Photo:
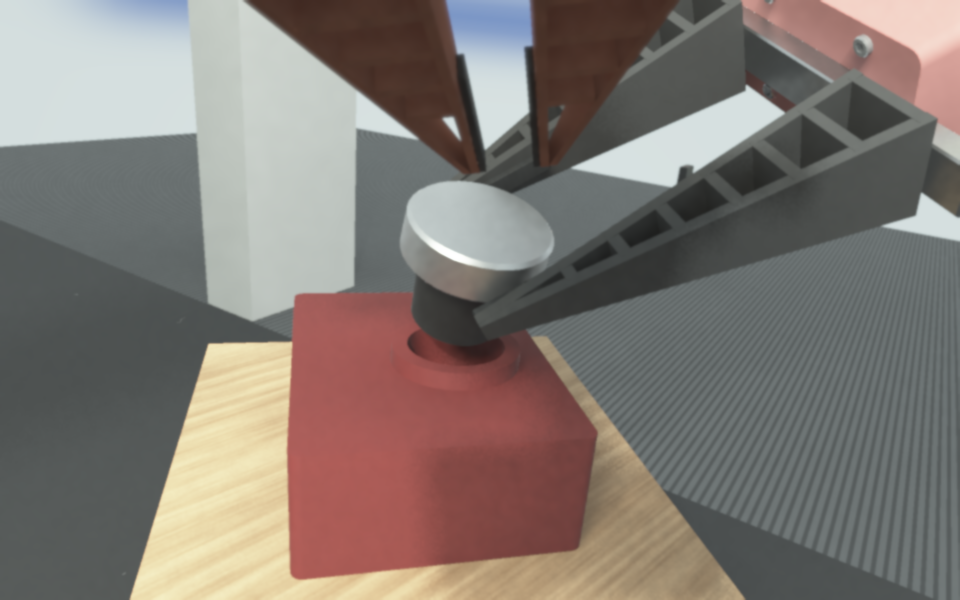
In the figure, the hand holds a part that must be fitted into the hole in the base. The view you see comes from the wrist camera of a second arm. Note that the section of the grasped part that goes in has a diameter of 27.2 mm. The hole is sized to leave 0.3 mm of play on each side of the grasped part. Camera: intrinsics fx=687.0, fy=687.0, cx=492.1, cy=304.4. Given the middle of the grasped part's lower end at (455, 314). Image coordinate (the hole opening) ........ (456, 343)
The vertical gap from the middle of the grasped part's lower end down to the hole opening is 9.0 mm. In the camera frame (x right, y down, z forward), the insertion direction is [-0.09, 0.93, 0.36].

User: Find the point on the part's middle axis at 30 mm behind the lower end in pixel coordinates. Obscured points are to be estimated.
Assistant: (480, 226)

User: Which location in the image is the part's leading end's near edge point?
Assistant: (450, 344)

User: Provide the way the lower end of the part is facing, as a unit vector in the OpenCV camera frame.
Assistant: [-0.25, 0.75, 0.61]

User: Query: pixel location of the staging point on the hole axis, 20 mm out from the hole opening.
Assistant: (461, 277)

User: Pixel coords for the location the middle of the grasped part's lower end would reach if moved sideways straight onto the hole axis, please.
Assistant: (458, 314)

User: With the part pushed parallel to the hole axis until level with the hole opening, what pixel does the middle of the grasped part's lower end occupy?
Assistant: (453, 344)

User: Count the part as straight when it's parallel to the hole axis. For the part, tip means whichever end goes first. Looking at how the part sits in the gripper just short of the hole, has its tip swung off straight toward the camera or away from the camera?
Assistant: Its tip has swung 18° away from the camera.

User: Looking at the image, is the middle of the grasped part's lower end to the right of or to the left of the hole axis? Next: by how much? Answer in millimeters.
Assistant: left, 0.9 mm

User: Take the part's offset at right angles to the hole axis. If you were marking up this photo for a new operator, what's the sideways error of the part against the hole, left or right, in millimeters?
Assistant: Left, 0.9 mm
